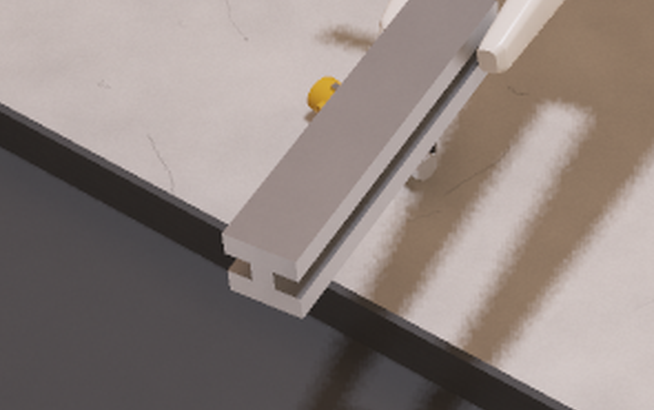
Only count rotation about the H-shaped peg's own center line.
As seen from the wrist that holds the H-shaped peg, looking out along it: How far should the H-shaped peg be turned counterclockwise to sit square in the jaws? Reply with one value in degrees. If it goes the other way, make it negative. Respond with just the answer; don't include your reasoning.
-5.6
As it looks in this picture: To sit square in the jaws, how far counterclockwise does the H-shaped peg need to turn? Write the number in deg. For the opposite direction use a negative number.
5.6
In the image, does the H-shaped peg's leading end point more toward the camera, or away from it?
Toward
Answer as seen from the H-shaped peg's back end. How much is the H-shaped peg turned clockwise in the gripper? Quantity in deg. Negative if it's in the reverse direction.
-5.6
